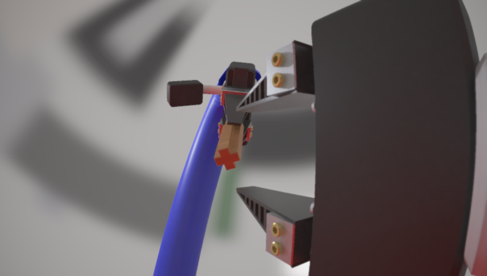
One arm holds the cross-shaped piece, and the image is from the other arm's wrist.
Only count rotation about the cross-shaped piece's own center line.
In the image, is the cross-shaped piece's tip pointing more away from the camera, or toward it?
Toward
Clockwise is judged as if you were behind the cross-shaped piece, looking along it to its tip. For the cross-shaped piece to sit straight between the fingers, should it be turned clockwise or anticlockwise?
Anticlockwise
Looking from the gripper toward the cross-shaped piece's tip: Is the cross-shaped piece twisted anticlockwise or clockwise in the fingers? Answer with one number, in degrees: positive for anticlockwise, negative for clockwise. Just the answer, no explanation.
-23.8
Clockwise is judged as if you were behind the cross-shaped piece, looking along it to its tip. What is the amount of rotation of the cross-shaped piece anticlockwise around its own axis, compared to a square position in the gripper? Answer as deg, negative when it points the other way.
-23.8
